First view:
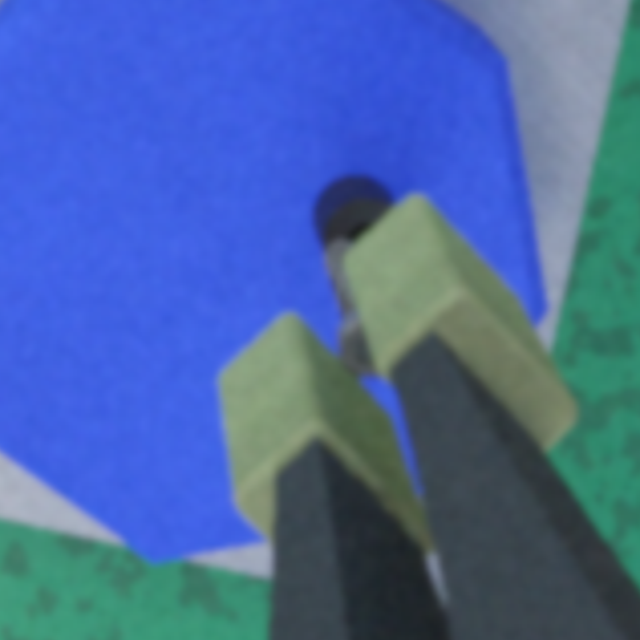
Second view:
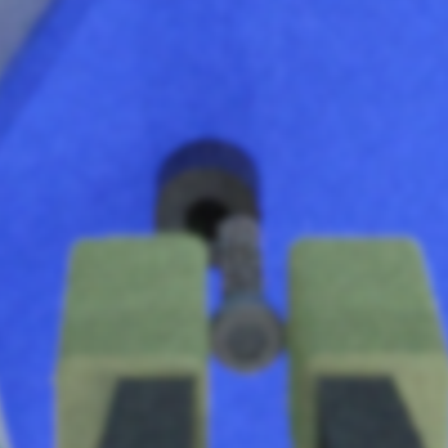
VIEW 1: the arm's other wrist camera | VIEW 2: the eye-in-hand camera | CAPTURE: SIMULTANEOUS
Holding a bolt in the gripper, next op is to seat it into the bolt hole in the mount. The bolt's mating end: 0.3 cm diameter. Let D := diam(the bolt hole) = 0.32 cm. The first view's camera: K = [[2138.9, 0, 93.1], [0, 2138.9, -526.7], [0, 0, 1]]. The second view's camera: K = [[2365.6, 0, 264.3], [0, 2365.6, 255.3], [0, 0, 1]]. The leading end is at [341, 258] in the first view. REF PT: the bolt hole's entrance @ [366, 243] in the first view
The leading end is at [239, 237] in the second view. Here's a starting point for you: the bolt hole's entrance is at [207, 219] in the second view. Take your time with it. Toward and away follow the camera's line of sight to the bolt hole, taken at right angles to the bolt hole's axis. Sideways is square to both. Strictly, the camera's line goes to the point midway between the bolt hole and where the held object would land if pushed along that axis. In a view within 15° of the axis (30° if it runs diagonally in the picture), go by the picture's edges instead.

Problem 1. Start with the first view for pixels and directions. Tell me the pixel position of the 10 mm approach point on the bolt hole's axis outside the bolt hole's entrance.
[384, 288]

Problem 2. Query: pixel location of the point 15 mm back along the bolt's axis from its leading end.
[365, 333]

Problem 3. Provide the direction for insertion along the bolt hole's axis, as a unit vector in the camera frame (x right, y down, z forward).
[-0.01, 0.02, 1.00]

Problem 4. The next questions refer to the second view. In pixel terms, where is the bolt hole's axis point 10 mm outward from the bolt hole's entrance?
[205, 274]

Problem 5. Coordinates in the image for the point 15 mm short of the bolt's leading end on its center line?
[245, 323]

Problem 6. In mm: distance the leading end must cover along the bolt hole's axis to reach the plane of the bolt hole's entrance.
1 mm

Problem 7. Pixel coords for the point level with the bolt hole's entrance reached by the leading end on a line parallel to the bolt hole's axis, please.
[239, 231]

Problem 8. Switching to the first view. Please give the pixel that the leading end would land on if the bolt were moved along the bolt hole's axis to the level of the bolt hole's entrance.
[340, 254]

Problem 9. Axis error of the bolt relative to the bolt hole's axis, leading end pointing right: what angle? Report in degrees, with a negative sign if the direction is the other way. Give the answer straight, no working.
1

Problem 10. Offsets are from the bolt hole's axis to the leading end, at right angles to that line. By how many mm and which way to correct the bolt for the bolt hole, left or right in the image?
2 mm right

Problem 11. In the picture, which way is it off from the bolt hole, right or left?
left
